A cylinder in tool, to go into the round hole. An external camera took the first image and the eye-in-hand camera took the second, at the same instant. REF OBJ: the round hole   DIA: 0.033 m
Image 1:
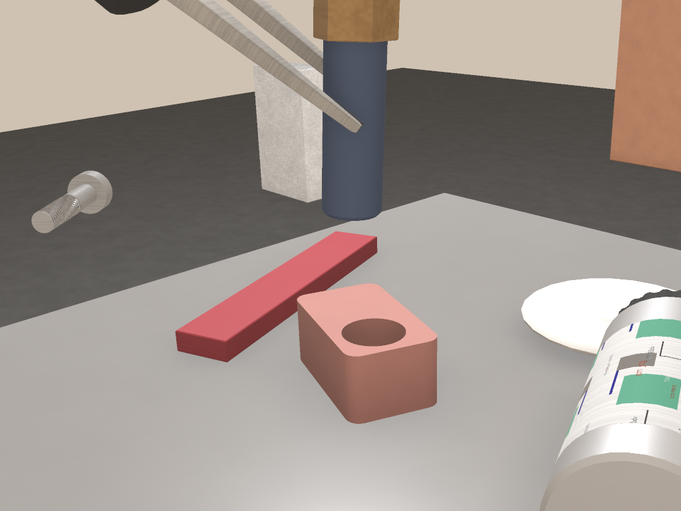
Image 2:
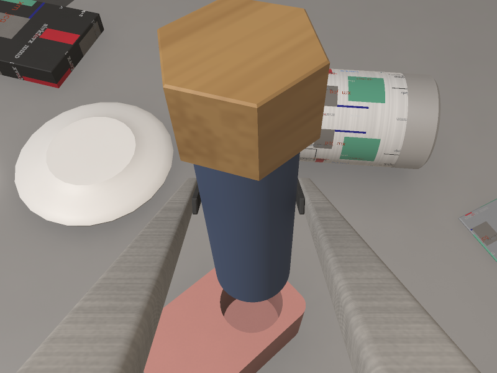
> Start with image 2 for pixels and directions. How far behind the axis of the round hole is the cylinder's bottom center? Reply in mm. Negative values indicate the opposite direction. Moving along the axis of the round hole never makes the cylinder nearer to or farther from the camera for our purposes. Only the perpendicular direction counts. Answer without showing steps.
-9.6

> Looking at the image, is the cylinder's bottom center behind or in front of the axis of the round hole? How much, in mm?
9.6 mm in front

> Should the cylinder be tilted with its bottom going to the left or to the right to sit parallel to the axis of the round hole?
left

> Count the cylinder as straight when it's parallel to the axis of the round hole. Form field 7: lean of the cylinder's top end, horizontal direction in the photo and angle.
Left, 2°

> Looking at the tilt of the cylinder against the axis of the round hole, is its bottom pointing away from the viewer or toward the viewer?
toward

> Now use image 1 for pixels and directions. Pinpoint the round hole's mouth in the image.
(373, 331)

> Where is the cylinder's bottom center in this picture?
(351, 213)

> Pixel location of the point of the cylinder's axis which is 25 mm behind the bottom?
(352, 163)

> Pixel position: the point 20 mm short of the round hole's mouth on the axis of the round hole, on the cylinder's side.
(372, 295)

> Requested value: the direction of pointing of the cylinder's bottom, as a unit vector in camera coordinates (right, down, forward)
[-0.02, 0.94, 0.33]

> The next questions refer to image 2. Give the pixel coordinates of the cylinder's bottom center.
(253, 269)

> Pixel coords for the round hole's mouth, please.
(251, 301)

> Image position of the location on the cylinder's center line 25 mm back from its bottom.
(251, 237)

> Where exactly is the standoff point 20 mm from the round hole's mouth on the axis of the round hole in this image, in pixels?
(251, 286)

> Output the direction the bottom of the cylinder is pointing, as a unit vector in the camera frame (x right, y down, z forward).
[0.04, 0.60, 0.80]

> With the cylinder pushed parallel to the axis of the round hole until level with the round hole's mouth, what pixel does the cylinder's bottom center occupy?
(252, 319)

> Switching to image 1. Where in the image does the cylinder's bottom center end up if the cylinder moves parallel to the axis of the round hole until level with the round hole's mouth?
(355, 329)
